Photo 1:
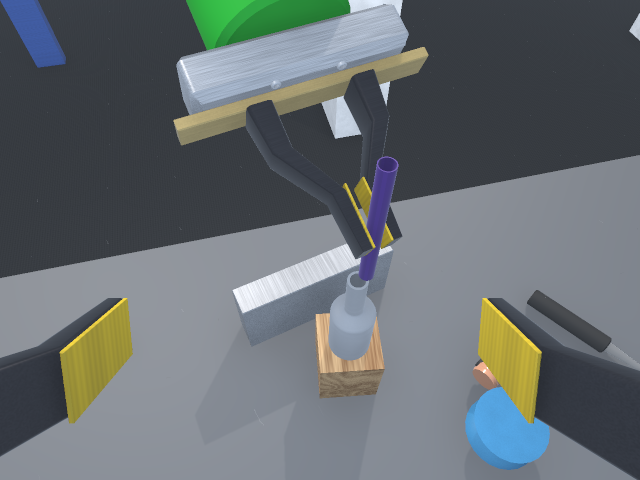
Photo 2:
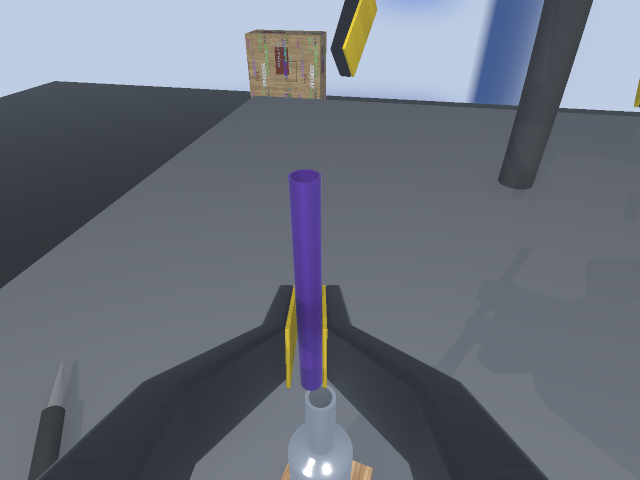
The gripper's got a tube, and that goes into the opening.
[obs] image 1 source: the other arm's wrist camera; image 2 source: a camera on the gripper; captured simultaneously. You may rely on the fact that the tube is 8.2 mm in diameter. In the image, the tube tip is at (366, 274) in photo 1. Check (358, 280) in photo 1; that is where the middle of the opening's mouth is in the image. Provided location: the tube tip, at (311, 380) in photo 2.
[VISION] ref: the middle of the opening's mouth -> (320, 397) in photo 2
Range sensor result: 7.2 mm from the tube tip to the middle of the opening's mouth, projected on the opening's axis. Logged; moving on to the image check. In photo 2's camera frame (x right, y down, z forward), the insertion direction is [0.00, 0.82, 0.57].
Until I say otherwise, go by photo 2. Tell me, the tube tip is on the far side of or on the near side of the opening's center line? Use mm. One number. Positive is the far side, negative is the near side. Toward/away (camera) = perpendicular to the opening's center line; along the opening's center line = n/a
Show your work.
Photo 2: tip at (311, 380), opening at (320, 397)
Photo 1: tip at (366, 274), opening at (358, 280)
Let g be the gap along the axis, d the offset away from photo 2's camera, and s the offset to the right in photo 2
s ≈ -3.3 mm
In photo 2 it looks 5.5 mm out along the axis: 0.55 g + 0.84 d + 0.02 s = 5.5
In photo 1 it looks 4.0 mm out along the axis: 0.5 g - 0.7 d - 0.51 s = 4.0
Solving: g = 7.3 mm, d = 1.9 mm
Answer: 1.9
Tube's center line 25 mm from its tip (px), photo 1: (371, 247)
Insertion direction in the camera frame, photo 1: [0.00, 0.57, 0.82]
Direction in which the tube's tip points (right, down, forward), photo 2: [0.01, 0.83, 0.56]
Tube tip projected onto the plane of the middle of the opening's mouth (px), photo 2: (311, 392)
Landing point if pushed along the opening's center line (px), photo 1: (365, 280)
